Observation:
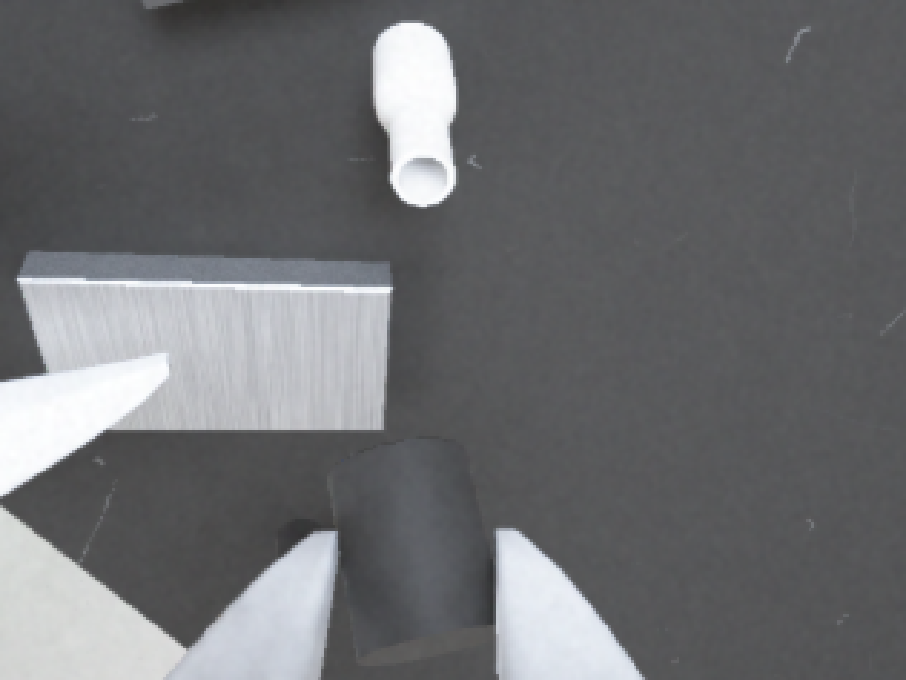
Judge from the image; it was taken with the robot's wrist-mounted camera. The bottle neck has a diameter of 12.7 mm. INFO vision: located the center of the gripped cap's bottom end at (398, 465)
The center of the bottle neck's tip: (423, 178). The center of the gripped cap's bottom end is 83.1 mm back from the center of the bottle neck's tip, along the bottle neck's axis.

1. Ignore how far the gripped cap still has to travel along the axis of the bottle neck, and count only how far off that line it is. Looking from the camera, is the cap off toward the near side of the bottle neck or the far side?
Near side
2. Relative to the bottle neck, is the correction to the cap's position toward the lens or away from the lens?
Away from the lens
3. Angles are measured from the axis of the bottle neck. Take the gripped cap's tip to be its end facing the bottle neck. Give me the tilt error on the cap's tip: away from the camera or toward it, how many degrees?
Toward the camera, 21°
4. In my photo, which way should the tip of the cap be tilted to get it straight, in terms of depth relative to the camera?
Away from the camera
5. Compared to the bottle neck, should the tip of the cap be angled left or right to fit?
Right.
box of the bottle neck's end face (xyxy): [391, 150, 454, 205]
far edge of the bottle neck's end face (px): (425, 205)
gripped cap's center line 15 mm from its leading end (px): (420, 579)
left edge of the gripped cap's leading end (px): (327, 479)
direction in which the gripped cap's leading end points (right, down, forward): [-0.22, -0.90, 0.37]
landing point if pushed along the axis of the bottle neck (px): (381, 131)
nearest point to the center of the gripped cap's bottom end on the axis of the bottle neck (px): (457, 511)
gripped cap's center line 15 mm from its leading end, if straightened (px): (403, 563)
